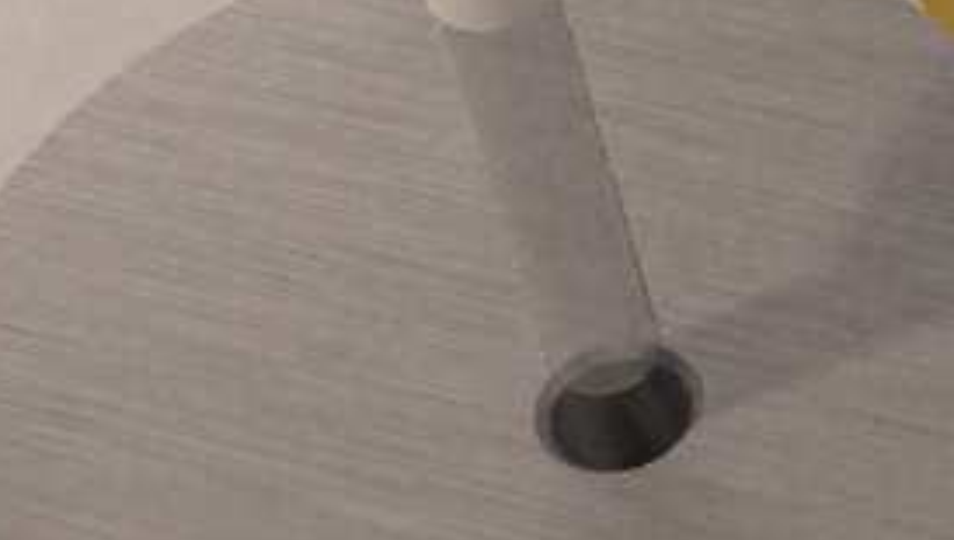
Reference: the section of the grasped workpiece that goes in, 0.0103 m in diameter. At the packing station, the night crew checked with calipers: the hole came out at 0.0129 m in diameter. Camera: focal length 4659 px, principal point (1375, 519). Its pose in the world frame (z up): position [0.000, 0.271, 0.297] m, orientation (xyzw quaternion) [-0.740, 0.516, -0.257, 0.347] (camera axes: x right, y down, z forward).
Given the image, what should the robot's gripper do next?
It's lined up and straight, so slide it straight in.

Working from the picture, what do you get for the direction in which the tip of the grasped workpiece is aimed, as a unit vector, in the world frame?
[0.25, -0.01, -0.97]

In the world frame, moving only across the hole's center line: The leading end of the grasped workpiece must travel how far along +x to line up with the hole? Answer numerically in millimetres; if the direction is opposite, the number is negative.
0

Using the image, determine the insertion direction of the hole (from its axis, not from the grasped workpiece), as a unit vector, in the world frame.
[0.25, 0.00, -0.97]

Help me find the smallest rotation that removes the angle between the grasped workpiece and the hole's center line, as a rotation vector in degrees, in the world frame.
[0, 0, 0]
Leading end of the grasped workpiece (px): (605, 354)
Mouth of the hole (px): (618, 407)
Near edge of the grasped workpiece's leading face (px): (616, 392)
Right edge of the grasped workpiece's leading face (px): (656, 339)
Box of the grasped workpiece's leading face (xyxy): [552, 314, 657, 394]
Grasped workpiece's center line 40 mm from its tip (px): (507, 38)
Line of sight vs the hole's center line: 41 deg
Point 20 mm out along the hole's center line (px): (574, 260)
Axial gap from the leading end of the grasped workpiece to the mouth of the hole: 7 mm
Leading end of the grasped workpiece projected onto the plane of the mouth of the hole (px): (620, 404)
